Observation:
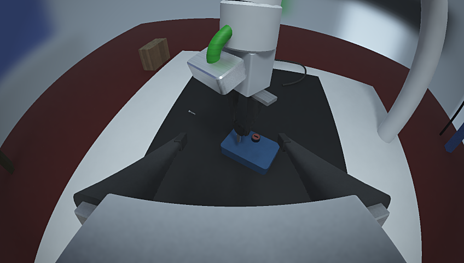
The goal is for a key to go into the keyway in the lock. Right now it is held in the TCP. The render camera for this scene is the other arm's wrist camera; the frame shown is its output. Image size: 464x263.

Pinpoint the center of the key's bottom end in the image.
(238,141)
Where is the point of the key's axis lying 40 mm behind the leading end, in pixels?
(239,124)
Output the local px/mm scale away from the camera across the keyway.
0.4
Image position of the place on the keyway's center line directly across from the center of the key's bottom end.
(257,130)
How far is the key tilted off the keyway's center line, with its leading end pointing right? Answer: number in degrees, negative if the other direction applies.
-2
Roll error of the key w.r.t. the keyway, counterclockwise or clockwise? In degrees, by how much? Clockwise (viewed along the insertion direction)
Unclear from this view: probably between 67° clockwise and 2° counterclockwise. A closer look or another angle would help.
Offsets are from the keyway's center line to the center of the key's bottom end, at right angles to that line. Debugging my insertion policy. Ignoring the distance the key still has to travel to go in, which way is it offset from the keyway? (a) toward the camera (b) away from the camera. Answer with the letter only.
a
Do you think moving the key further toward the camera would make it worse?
Yes
